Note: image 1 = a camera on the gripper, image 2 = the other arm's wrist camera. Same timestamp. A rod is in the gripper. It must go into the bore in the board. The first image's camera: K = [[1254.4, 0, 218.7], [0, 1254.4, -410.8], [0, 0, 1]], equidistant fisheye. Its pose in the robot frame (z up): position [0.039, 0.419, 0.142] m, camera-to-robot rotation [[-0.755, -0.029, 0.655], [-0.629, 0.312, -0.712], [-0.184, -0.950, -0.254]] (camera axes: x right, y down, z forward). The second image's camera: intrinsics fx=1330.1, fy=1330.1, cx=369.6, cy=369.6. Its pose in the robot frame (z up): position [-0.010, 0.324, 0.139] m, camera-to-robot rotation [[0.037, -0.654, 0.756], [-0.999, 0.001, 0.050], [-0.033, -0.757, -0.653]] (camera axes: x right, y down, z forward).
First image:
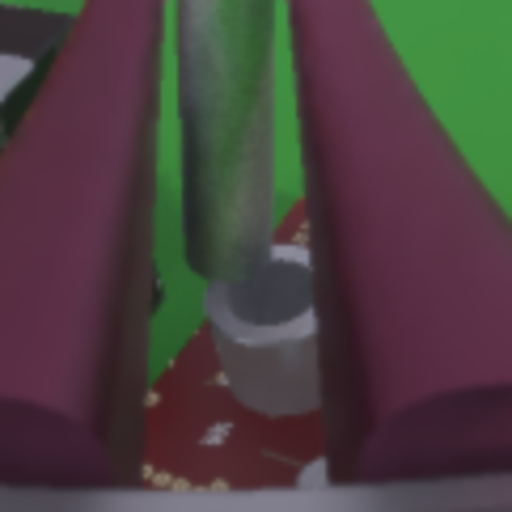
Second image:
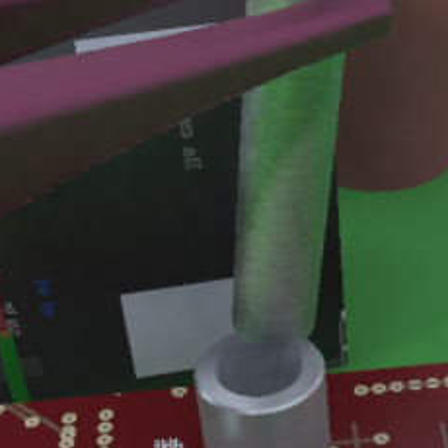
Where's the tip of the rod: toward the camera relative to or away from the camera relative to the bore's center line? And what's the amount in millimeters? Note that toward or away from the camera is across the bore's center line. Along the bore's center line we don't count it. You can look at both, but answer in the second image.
7.2 mm away
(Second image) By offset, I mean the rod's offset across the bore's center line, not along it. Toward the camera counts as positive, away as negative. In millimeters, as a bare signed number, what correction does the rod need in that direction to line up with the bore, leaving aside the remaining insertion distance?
7.2
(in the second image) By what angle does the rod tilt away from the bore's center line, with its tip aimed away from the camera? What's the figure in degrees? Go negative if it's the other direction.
7
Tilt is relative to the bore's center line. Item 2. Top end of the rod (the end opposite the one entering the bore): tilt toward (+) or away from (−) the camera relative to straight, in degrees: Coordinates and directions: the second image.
7°
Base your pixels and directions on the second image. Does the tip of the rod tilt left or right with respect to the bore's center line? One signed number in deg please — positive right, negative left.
-7
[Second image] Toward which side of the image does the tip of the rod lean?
Left
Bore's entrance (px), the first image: (272, 291)
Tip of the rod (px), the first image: (228, 253)
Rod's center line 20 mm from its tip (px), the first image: (226, 127)
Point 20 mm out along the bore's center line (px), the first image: (243, 174)
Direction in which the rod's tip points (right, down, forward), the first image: [0.01, 0.98, 0.21]
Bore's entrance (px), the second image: (259, 367)
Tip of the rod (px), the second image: (273, 318)
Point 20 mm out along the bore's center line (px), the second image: (244, 239)
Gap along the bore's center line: 2.0 mm
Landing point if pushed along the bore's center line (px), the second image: (274, 330)
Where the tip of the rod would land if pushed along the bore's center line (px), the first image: (231, 263)
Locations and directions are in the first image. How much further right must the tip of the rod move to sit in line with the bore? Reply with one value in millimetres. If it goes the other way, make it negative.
4.0
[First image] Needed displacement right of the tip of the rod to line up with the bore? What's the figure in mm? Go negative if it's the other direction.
4.0
